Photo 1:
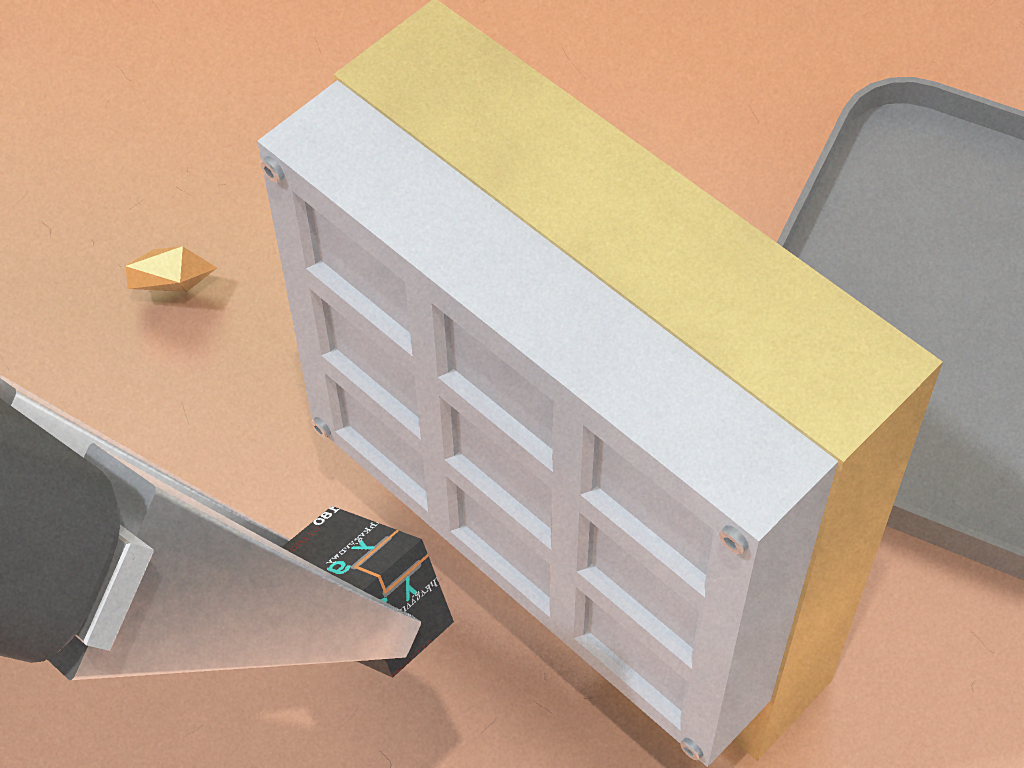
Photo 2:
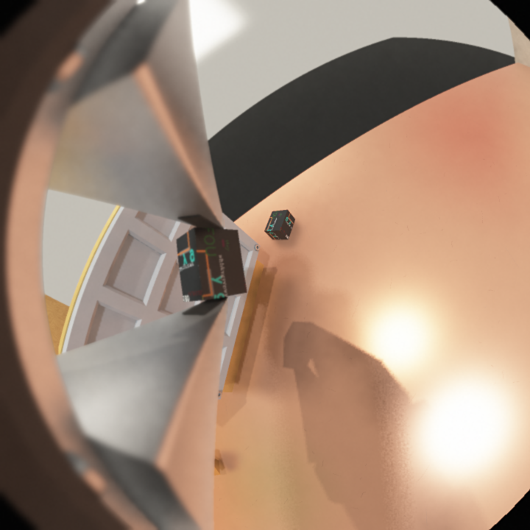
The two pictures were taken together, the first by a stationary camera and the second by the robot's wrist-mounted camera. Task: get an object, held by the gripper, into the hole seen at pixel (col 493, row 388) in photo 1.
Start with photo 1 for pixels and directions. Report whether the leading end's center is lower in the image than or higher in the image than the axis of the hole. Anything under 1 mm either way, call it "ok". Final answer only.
Lower
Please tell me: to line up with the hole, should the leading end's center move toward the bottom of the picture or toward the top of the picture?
Up
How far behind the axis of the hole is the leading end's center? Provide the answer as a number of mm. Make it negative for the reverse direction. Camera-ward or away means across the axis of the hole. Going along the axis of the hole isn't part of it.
16.2
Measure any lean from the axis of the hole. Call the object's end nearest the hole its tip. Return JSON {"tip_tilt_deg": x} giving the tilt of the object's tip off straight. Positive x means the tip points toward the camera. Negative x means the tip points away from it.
{"tip_tilt_deg": -9}
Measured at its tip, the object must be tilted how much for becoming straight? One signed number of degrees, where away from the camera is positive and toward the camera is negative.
-9°
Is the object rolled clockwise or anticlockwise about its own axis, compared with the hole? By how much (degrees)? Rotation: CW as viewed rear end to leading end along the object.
29 degrees anticlockwise
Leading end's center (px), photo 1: (392, 563)
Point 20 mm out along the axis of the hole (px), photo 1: (433, 441)
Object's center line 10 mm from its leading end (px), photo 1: (363, 588)
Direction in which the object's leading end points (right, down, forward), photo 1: [0.66, -0.55, 0.52]
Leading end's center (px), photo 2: (200, 268)
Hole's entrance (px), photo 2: (136, 268)
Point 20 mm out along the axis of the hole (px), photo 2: (147, 266)
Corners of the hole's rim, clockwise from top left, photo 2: (129, 233), (163, 254), (144, 302), (106, 284)
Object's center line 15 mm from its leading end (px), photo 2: (214, 264)
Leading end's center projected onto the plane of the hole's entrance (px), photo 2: (165, 271)
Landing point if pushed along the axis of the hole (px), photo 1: (516, 450)
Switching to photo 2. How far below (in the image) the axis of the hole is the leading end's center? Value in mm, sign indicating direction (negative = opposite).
4.5
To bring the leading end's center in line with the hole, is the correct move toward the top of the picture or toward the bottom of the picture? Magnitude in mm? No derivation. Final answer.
4.5 mm up
